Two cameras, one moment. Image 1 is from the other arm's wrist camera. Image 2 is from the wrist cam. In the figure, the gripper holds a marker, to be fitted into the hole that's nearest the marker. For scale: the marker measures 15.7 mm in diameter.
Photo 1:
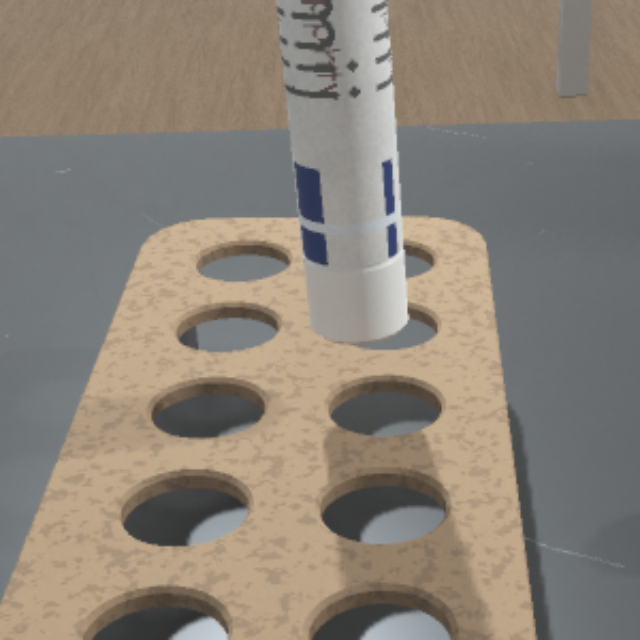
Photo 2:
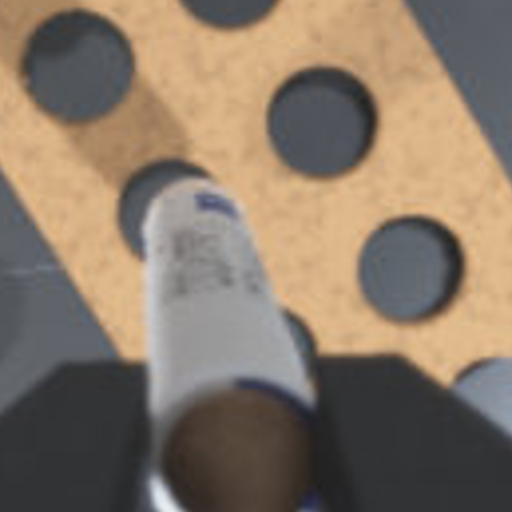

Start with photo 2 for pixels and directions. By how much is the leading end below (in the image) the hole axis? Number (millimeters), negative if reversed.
-0.6
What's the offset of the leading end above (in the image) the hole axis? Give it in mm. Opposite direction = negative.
0.6
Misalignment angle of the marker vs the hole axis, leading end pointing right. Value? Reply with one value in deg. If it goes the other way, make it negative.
-3
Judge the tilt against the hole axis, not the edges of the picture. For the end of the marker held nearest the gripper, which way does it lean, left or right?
right
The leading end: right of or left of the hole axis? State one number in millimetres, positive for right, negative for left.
4.1
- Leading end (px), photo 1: x=359, y=325
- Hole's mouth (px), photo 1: x=385, y=404
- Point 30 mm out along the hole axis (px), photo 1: x=380, y=233
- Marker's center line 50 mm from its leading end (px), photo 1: x=332, y=5
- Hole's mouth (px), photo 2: x=172, y=214
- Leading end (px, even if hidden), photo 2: x=195, y=227
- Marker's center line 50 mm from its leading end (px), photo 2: x=209, y=302
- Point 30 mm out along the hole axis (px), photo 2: x=165, y=252
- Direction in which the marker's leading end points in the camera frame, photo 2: [0.01, -0.12, 0.99]
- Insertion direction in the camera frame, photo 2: [0.06, -0.12, 0.99]
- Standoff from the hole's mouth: 13.5 mm
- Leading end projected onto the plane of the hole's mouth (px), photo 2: x=197, y=211
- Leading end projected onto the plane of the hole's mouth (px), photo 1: x=362, y=399
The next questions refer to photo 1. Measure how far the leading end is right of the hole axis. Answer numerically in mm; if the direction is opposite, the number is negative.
-3.7
